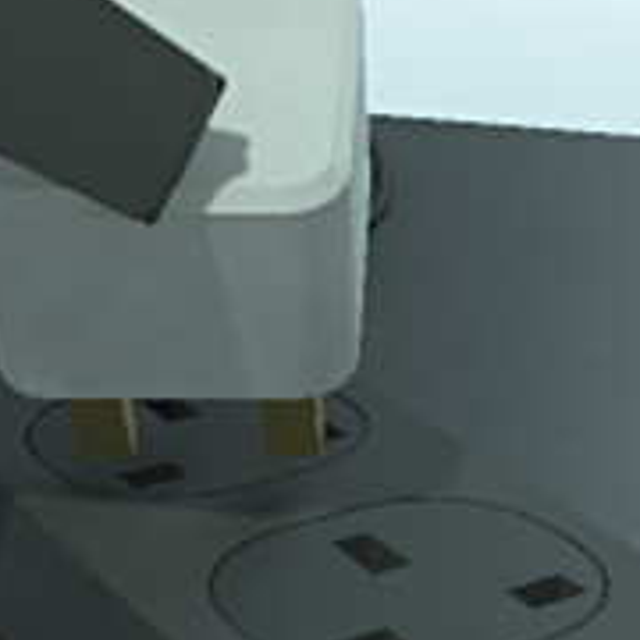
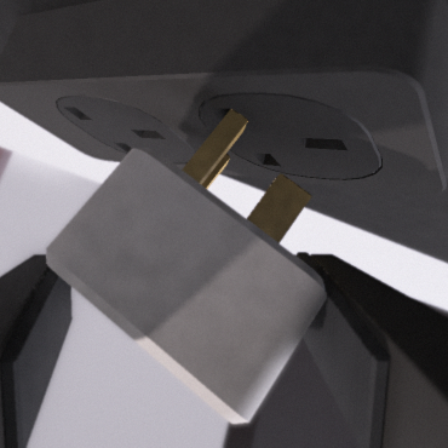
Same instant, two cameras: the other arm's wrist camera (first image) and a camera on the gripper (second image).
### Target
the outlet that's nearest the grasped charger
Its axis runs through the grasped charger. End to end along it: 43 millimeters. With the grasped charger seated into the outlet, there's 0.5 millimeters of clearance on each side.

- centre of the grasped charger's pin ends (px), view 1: (209, 393)
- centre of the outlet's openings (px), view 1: (197, 427)
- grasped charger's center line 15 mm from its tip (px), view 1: (195, 293)
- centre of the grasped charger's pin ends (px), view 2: (265, 164)
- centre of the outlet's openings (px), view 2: (287, 142)
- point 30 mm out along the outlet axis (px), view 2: (253, 279)
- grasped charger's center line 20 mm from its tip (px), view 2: (210, 237)
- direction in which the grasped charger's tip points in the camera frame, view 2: [0.62, -0.74, 0.28]
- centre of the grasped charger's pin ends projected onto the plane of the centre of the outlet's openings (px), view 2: (271, 140)
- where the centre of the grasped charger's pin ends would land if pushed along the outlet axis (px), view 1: (211, 438)
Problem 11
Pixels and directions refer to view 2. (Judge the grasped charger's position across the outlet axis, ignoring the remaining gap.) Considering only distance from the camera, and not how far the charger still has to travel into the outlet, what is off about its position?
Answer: It is too far from the camera
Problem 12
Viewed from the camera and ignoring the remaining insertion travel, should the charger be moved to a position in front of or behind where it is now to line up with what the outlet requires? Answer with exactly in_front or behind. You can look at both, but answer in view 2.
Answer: in_front
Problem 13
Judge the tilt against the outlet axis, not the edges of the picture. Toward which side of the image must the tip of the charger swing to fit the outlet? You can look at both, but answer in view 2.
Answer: Left
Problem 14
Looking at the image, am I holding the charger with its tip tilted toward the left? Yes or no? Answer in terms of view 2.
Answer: No
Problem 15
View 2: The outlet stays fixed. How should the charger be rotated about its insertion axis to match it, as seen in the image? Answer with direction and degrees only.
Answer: counterclockwise 35 degrees
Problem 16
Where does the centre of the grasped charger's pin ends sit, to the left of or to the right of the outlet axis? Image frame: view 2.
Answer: left
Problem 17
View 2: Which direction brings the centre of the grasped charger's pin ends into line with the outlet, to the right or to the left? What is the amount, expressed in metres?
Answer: right, 0.003 m
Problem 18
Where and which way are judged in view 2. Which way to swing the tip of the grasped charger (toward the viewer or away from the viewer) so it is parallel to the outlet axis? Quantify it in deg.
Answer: toward, 5°
